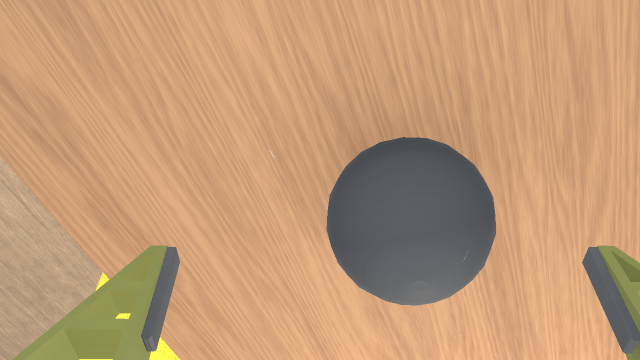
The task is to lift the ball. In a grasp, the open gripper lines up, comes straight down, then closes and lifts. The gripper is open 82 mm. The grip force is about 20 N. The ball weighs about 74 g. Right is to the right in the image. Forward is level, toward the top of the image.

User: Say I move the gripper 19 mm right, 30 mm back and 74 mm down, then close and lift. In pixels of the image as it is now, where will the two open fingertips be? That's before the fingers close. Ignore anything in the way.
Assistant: (293, 152) and (537, 151)

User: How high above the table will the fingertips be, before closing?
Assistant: 30 mm

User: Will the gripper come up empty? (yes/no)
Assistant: yes
